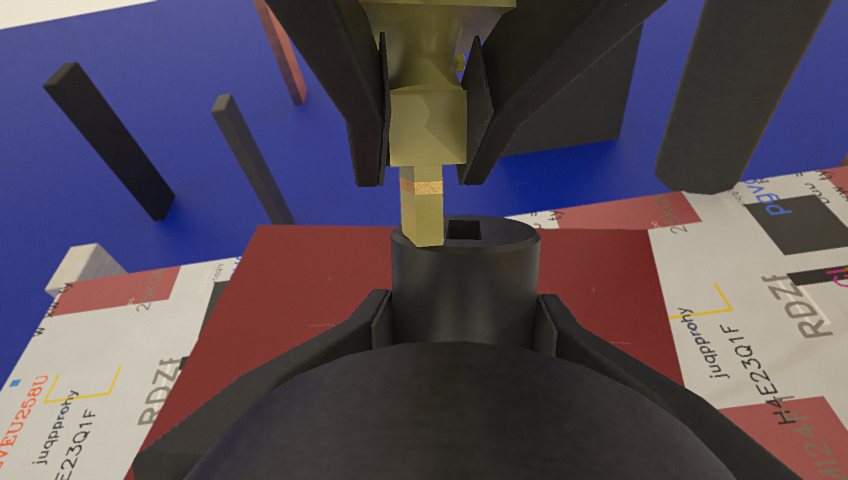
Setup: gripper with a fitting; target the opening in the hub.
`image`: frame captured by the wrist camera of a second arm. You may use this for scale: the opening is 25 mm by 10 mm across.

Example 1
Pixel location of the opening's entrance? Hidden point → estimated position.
(464, 229)
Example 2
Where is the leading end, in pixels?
(421, 238)
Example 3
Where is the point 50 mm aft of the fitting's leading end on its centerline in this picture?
(414, 43)
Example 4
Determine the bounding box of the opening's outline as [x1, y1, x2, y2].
[445, 220, 481, 239]
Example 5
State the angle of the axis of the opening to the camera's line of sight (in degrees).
76°
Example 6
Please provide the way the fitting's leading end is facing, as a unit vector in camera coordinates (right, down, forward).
[0.03, 0.98, 0.20]
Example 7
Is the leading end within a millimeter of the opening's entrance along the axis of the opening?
yes
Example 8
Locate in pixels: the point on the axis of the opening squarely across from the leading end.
(464, 226)
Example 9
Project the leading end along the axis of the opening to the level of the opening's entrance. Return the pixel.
(421, 241)
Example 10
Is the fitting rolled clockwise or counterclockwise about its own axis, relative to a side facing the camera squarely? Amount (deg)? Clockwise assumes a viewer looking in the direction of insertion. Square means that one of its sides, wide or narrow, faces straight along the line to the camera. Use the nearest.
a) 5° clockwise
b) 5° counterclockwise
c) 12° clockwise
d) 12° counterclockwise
d
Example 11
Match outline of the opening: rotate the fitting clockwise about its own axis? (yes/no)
yes
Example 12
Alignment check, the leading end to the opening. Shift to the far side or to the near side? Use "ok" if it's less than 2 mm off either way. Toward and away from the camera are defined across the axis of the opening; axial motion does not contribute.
far side
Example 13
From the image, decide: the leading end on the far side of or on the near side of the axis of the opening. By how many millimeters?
near side, 15.2 mm
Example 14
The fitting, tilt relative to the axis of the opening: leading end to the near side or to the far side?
near side
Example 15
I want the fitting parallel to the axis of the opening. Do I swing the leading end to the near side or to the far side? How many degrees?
far side, 4°
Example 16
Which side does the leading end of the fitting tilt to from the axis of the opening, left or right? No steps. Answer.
right
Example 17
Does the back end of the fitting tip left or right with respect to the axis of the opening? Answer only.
left
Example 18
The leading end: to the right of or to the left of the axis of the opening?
left
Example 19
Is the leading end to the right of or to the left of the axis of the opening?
left
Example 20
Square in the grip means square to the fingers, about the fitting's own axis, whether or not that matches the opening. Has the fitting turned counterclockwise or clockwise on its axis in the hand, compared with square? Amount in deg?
counterclockwise, 3°
